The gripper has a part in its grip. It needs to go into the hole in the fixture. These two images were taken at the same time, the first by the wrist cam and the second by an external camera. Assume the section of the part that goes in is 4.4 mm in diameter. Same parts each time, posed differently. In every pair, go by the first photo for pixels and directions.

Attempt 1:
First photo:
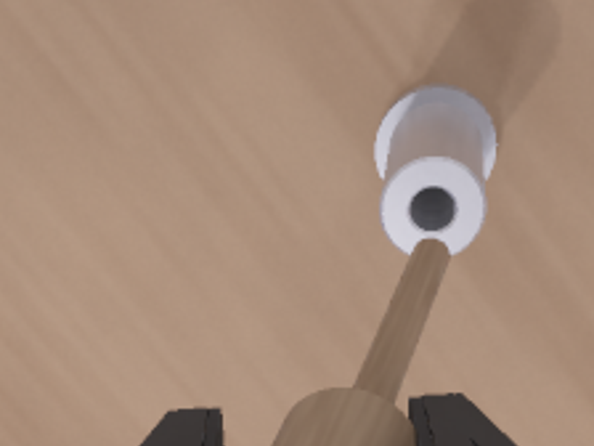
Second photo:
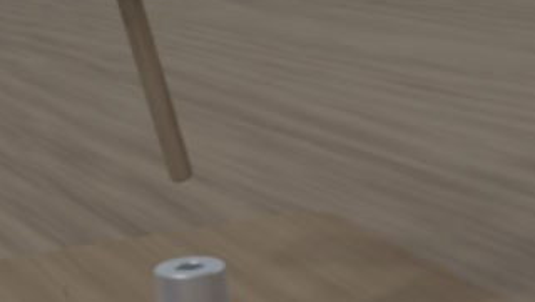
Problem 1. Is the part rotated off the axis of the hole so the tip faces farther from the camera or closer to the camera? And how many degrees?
7° closer

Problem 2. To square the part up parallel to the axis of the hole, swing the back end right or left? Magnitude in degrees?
9° right

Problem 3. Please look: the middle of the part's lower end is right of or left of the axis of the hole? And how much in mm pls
0 mm

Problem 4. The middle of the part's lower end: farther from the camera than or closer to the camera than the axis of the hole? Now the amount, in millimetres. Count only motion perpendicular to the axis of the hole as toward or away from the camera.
0 mm
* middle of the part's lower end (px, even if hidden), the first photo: (432, 252)

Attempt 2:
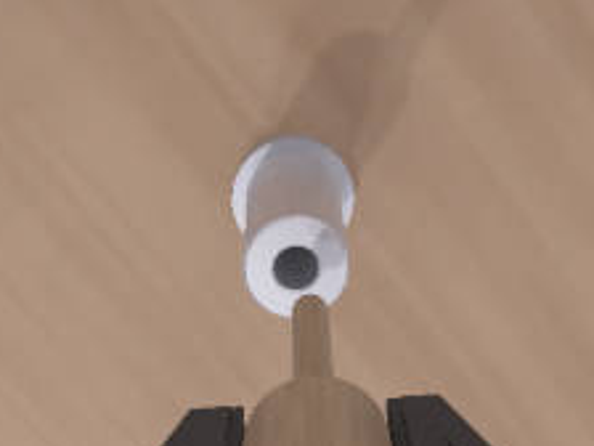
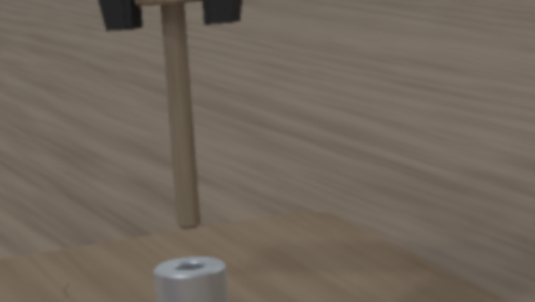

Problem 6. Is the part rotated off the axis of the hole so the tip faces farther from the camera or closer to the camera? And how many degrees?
5° farther

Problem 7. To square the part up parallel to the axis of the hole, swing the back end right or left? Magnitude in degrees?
0°

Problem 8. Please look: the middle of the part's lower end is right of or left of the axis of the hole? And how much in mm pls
1 mm right

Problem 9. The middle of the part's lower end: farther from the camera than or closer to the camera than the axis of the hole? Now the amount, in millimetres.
2 mm farther
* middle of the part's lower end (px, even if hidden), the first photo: (309, 309)

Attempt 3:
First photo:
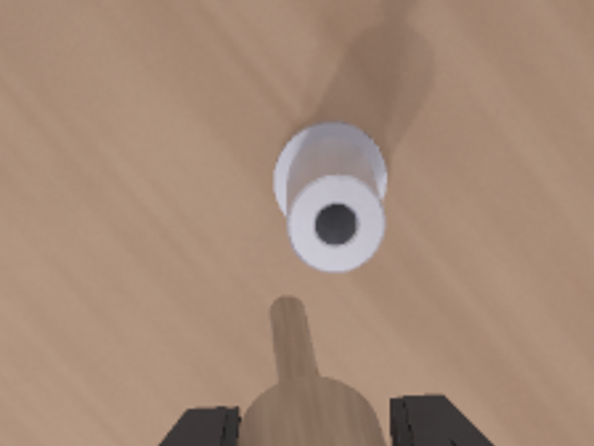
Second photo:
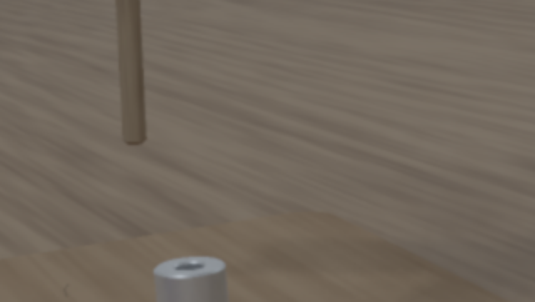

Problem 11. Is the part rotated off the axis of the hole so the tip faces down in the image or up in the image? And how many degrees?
0°

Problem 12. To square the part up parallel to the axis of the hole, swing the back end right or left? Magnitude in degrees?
3° left

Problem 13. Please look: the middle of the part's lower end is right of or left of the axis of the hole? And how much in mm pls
7 mm left

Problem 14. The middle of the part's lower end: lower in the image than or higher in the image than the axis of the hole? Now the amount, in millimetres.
5 mm lower
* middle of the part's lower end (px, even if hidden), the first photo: (287, 311)

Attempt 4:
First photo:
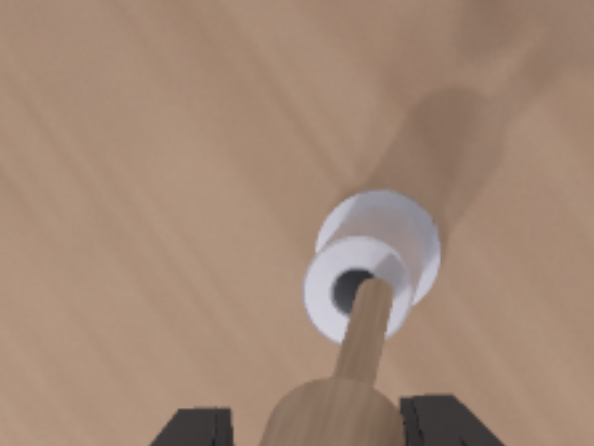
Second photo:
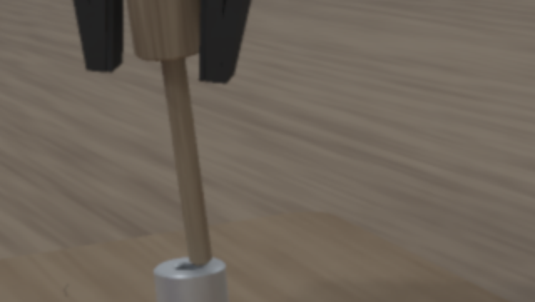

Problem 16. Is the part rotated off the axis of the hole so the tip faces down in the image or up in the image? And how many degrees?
8° up

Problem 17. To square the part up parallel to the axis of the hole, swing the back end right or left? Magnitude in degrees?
0°

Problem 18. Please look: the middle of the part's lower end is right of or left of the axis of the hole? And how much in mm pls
2 mm right

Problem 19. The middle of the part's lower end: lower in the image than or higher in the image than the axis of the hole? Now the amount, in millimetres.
0 mm
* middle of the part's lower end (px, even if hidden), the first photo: (375, 293)
